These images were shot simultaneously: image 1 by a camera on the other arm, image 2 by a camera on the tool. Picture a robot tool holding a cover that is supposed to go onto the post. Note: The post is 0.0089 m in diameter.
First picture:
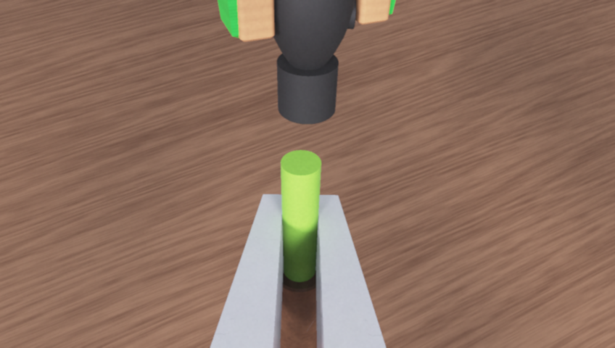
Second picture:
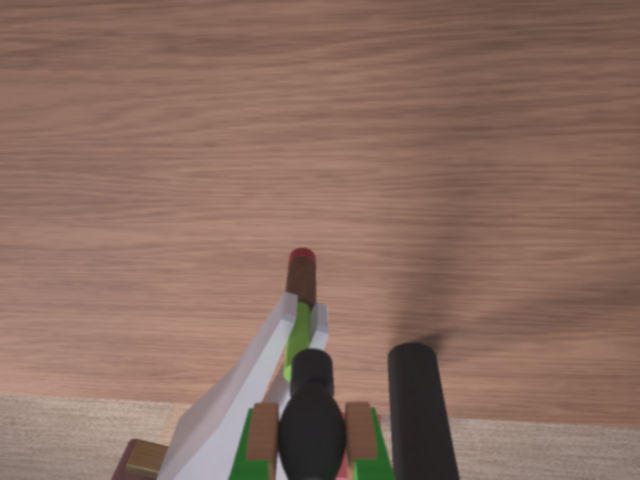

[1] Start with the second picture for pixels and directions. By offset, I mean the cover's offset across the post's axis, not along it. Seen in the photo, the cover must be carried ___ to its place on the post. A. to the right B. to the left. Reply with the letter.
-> B
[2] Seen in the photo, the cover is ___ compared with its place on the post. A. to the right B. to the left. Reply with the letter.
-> A
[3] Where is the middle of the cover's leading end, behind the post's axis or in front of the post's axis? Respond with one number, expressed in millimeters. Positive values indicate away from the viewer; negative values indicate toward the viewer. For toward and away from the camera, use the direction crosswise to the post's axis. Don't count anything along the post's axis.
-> -11
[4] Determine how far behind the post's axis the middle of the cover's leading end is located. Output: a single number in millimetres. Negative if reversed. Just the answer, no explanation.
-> -11
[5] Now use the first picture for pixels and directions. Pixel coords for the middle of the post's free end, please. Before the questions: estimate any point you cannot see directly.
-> [301, 162]
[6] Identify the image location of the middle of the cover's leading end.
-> [306, 108]
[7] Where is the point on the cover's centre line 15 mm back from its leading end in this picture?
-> [308, 48]
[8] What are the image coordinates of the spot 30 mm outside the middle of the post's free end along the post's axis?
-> [302, 32]
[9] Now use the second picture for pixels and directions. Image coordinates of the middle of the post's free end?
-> [296, 374]
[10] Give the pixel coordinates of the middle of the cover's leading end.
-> [312, 363]
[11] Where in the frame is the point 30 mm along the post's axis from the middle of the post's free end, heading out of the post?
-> [292, 452]
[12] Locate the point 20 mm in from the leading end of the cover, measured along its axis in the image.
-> [311, 414]
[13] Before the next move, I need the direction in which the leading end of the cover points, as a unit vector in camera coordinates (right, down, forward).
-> [-0.02, -0.44, 0.90]
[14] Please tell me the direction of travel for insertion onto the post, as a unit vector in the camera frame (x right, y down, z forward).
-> [-0.02, -0.44, 0.90]
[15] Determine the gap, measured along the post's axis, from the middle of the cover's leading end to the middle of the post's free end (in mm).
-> 6
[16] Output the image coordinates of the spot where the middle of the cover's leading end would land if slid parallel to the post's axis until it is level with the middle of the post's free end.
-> [312, 350]
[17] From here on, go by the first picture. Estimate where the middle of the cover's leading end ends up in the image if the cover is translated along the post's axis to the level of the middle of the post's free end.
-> [306, 131]
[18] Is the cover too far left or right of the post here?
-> right
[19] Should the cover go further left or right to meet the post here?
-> left
